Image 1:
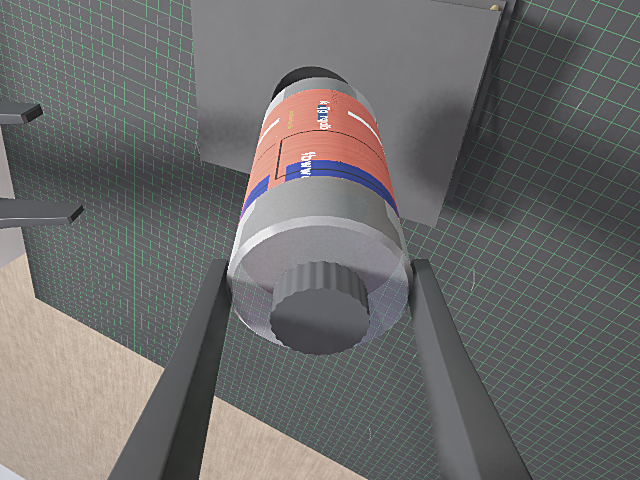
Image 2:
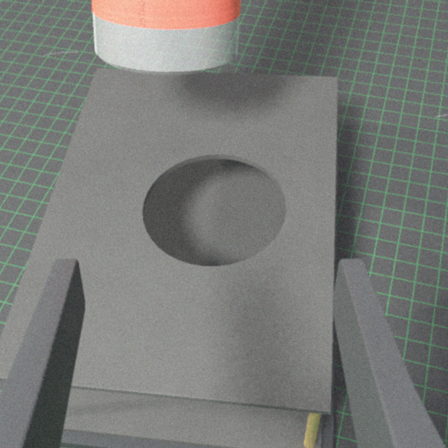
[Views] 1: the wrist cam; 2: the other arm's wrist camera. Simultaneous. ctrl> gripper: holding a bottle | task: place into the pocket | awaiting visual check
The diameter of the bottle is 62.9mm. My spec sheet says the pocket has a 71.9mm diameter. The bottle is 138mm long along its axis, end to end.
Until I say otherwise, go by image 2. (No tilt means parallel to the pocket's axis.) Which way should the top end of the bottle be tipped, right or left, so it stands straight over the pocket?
It should be tipped left.
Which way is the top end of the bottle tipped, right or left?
It's tipped right.
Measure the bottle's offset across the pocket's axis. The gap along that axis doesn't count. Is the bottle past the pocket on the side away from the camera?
Yes
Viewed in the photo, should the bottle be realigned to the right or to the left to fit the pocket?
Right
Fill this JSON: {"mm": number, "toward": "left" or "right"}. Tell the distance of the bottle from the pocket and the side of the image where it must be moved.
{"mm": 13.8, "toward": "right"}
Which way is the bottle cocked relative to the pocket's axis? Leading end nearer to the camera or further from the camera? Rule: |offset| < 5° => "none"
Nearer
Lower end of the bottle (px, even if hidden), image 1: (319, 133)
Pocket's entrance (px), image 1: (315, 118)
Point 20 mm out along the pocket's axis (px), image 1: (304, 127)
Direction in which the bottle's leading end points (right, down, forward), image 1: [0.00, -0.62, 0.79]
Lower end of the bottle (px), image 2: (167, 53)
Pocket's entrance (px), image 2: (214, 206)
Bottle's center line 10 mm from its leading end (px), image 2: (167, 30)
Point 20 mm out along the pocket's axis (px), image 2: (211, 180)
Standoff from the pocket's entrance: 70.1 mm
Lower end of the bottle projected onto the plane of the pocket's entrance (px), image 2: (181, 161)
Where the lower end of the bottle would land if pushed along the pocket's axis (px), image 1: (358, 98)
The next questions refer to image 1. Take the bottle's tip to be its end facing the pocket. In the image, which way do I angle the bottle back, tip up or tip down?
Tip down
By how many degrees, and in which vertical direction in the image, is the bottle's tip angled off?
5° up
